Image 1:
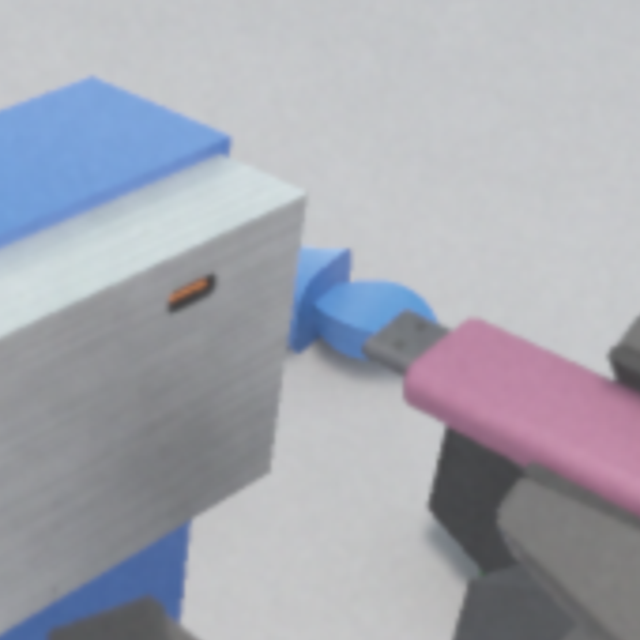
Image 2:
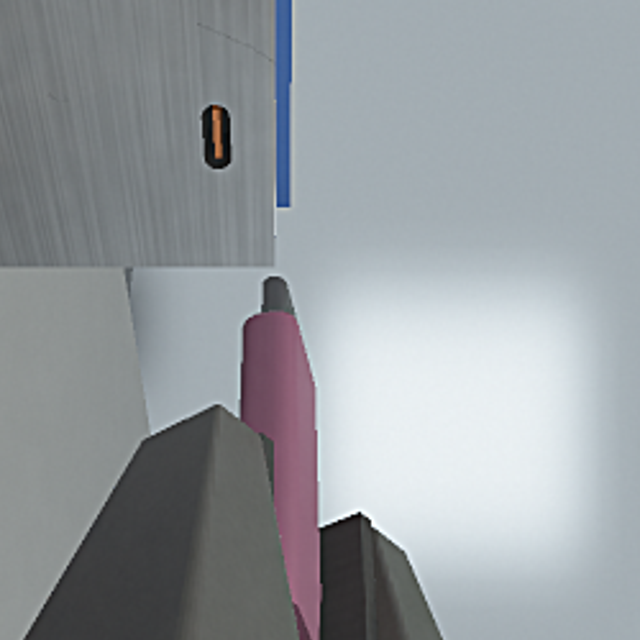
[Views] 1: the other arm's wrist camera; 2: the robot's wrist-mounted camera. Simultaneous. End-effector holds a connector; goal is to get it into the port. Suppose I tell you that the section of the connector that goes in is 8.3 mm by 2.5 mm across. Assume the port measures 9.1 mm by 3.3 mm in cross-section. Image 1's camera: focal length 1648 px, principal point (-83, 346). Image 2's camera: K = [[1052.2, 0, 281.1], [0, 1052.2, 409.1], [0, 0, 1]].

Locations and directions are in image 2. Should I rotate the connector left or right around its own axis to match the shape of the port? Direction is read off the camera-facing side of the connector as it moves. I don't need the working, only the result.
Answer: right

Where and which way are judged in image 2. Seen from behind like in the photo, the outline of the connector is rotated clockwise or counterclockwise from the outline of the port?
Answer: counterclockwise

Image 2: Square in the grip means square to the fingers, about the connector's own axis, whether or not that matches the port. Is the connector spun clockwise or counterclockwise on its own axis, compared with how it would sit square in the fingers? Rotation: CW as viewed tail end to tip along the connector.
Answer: clockwise
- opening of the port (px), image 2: (216, 138)

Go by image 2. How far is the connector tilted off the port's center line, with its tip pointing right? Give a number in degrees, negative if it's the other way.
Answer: 0.0
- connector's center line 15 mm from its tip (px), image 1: (504, 390)
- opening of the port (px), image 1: (192, 293)
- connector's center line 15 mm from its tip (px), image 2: (280, 419)
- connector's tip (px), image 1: (384, 331)
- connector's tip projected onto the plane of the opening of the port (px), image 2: (281, 138)
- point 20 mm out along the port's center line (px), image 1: (322, 361)
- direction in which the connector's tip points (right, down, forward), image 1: [-0.64, -0.41, 0.65]

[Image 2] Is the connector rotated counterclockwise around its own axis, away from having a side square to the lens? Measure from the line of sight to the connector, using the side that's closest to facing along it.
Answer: yes
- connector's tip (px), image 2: (280, 303)
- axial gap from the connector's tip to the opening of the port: 27.3 mm
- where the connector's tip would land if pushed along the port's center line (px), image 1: (197, 239)

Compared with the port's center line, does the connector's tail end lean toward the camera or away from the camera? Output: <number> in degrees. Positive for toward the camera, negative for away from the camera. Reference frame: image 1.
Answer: 0.0
